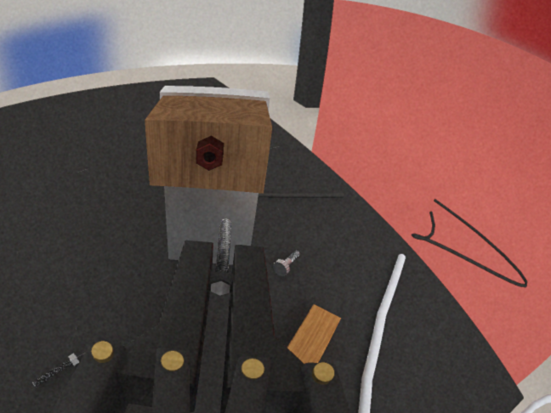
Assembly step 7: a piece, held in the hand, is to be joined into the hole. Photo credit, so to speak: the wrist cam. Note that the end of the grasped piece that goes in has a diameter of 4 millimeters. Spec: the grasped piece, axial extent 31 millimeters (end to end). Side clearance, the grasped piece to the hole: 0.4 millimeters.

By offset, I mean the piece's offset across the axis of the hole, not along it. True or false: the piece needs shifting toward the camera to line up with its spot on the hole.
True

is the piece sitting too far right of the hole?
yes

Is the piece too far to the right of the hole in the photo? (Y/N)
Y

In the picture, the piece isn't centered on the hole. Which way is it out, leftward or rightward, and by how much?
Rightward, 9.5 mm
